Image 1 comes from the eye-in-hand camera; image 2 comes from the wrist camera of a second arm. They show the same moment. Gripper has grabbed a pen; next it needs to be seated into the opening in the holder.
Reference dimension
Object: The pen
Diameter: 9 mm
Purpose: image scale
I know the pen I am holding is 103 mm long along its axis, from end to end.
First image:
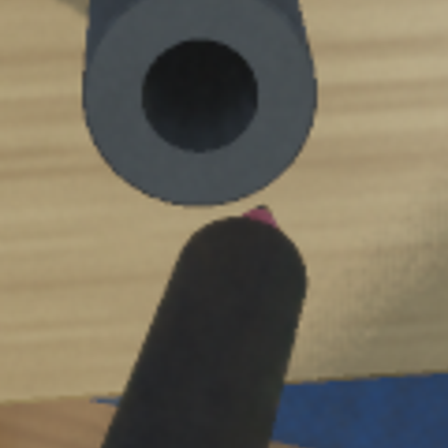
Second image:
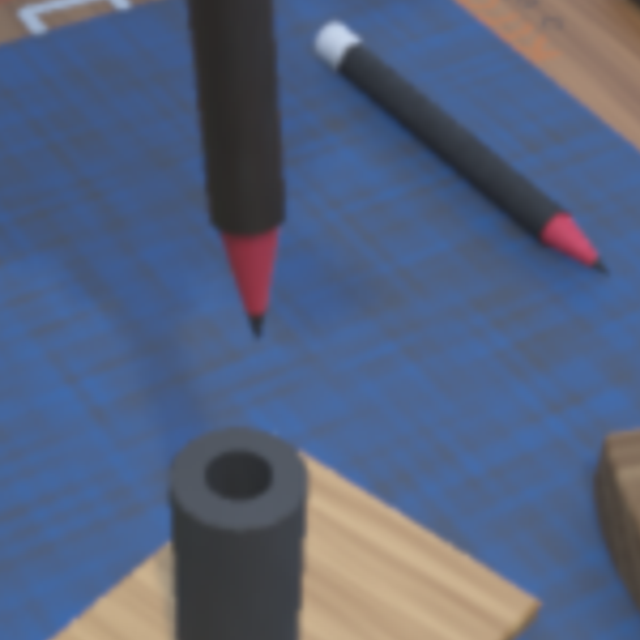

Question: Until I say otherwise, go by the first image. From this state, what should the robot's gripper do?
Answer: Tilt the pen's tail end 7 degrees right, pivoting on its leading end. Move the pen 0.4 cm left and 0.1 cm towards the camera. Then slide it straight in.

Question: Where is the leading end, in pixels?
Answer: (263, 210)

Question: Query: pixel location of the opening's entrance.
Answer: (199, 96)

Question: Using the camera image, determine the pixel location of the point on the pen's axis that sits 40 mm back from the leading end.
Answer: (201, 400)

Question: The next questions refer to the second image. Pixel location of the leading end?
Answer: (257, 336)

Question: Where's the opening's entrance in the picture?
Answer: (239, 475)

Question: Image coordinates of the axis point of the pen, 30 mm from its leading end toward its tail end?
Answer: (238, 108)

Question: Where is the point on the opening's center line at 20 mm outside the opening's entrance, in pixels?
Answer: (239, 368)

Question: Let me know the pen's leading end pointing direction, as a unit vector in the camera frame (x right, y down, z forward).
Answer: [0.03, 0.70, 0.71]

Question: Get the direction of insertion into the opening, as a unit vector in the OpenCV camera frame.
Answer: [-0.06, 0.62, 0.78]

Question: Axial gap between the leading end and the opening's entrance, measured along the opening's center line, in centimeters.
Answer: 2.9 cm

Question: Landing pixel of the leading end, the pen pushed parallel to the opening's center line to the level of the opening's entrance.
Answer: (254, 494)

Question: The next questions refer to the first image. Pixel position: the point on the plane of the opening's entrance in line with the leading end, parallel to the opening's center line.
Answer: (249, 107)
